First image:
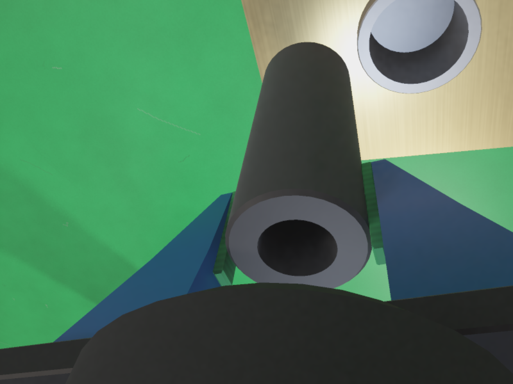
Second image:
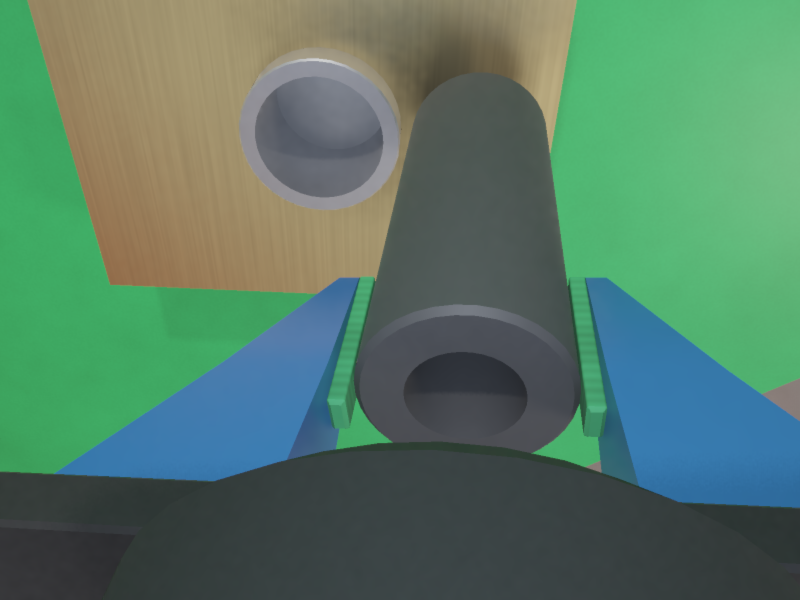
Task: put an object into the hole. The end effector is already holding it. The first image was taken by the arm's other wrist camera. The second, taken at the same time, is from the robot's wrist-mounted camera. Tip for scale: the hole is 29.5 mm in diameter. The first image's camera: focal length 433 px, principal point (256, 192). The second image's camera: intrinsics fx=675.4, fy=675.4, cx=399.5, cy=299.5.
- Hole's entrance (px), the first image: (417, 40)
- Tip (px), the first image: (306, 84)
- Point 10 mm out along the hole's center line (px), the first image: (420, 53)
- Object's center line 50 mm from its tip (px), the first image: (301, 171)
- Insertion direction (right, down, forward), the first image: [0.18, -0.64, 0.75]
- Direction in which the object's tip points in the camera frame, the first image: [0.11, -0.61, 0.78]
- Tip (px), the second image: (478, 138)
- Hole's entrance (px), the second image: (319, 140)
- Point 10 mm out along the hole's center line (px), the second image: (313, 159)
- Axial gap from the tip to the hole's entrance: 8 mm
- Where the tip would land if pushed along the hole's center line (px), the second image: (476, 123)
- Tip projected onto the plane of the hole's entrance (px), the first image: (308, 74)
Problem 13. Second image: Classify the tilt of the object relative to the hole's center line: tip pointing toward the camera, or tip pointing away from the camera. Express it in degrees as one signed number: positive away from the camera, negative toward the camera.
-1
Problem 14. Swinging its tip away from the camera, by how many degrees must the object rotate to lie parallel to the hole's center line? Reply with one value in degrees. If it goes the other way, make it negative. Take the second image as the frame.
1
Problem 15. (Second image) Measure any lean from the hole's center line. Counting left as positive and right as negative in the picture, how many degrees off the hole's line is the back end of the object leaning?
4°
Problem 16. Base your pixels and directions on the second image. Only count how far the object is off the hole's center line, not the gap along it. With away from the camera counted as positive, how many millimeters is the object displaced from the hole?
-8 mm
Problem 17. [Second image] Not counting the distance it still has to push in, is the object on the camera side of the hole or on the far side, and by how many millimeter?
On the camera side, 8 mm.
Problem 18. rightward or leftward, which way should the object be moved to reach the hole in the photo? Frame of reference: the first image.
rightward
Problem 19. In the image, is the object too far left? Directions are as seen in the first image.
Yes
